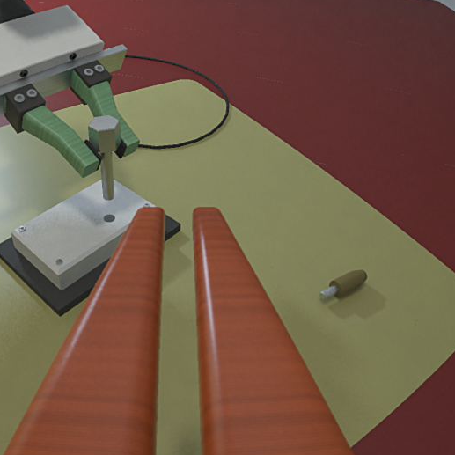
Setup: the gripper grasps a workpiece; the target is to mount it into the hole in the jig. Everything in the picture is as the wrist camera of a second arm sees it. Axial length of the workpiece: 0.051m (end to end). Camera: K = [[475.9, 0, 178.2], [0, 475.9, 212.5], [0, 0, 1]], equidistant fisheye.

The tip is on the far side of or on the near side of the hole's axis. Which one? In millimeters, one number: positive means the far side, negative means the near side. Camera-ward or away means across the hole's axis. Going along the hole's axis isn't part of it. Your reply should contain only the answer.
+4
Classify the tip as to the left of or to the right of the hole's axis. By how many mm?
1 mm right
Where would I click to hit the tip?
[108, 197]
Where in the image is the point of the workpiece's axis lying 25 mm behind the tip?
[106, 162]
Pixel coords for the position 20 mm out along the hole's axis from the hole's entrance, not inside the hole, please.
[107, 192]
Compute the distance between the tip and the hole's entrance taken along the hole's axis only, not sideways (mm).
13
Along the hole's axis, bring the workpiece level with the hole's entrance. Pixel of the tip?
[110, 214]
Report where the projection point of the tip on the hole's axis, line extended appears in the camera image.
[108, 201]
